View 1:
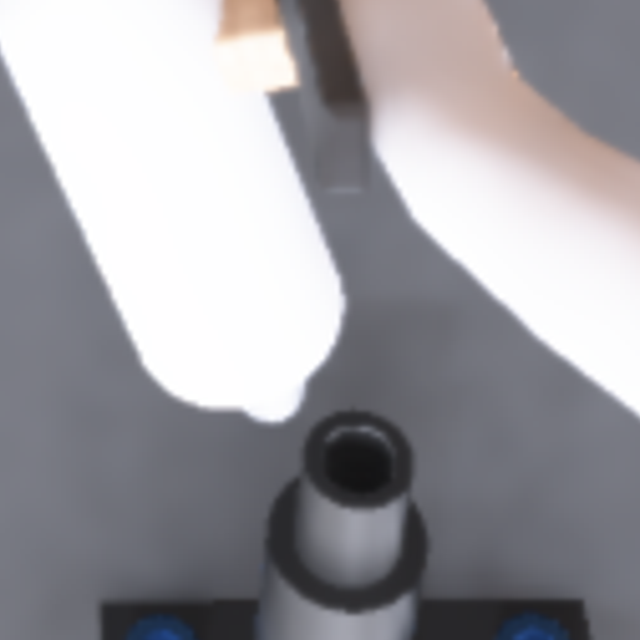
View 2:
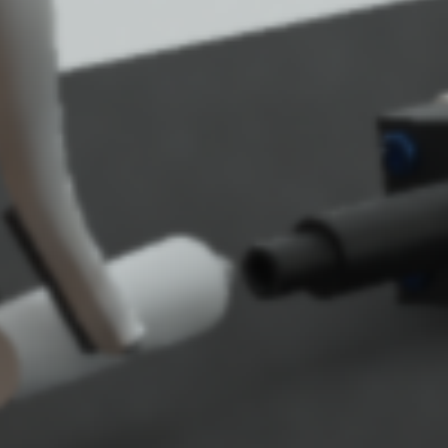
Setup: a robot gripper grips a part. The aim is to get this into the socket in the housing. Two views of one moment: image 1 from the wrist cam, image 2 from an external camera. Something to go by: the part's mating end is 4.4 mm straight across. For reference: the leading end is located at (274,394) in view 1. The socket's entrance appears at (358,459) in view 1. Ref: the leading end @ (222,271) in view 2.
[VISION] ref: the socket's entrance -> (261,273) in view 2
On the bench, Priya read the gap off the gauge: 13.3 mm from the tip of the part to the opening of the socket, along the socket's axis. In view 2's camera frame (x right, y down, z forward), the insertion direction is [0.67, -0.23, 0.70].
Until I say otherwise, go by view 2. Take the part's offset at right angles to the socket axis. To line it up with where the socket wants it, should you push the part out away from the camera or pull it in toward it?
Push out
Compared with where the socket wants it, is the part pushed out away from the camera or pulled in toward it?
Pulled in
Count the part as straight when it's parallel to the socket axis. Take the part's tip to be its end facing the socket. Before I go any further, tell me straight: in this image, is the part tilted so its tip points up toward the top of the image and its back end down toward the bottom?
Yes
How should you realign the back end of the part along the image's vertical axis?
Tilt it up
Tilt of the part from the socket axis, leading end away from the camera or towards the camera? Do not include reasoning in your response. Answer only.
Away
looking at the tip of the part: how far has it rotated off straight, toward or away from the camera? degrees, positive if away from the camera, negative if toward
+15.7°
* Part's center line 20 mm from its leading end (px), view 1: (198,219)
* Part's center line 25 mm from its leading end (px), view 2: (125,308)
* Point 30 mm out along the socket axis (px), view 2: (101,315)
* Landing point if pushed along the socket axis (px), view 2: (292,253)
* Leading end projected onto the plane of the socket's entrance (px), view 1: (263,499)
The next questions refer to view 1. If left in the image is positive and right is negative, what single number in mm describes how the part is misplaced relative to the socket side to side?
+6.2 mm
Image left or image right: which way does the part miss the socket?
Image left
